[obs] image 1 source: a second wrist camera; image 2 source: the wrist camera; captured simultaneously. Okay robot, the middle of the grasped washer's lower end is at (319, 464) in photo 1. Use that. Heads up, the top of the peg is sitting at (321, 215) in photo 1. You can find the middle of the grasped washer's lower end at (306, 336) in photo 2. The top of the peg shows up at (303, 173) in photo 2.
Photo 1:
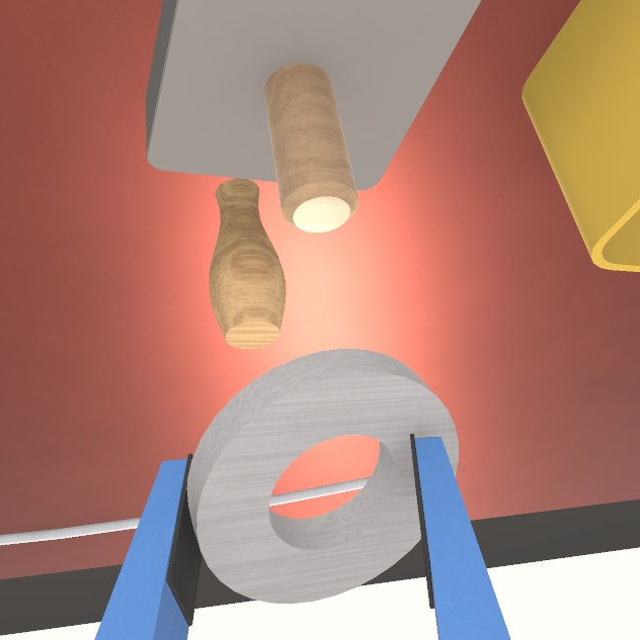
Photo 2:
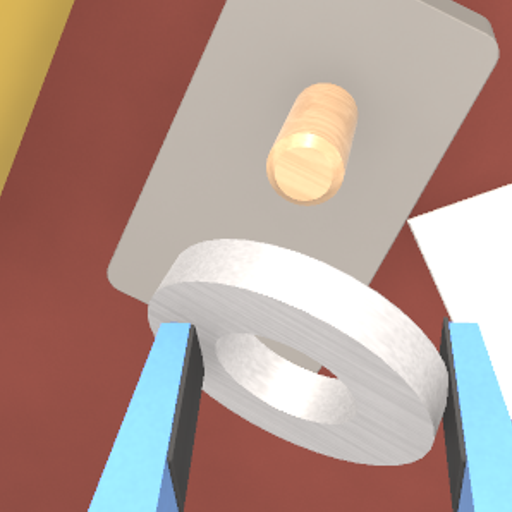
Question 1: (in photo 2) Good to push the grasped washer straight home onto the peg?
Not yet. Swing the grasped washer's tail end 9.7° right and 30.8° toward the camera, pivoting on its leading end. Move the grasped washer 7.8 mm left. Then push it straight on.
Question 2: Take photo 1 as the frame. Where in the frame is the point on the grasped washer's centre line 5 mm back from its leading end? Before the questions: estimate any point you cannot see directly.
(331, 486)
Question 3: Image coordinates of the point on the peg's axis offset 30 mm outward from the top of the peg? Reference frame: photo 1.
(347, 352)
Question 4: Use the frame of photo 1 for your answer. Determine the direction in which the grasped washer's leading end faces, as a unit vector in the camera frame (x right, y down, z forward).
[-0.36, -0.38, 0.85]
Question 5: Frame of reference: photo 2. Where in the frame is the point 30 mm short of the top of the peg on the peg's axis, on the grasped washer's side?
(276, 248)
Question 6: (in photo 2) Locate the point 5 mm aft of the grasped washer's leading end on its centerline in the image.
(290, 368)
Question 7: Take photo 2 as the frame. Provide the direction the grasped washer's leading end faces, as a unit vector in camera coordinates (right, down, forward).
[0.39, -0.66, 0.64]
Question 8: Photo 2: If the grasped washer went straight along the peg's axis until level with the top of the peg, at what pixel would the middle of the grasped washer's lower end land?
(341, 188)
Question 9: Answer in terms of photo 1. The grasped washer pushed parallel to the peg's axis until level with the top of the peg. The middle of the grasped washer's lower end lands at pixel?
(281, 214)
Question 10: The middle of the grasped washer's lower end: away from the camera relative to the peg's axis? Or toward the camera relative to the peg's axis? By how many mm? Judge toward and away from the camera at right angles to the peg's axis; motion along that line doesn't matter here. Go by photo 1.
toward, 2.4 mm
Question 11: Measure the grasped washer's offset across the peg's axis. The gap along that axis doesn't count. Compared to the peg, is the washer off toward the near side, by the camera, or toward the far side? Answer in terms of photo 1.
Toward the near side, 2.4 mm.
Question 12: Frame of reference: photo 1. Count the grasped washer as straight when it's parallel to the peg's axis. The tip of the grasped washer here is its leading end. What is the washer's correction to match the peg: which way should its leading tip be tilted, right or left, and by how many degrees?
Right, 16.1 degrees
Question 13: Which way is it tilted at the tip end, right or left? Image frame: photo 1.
left
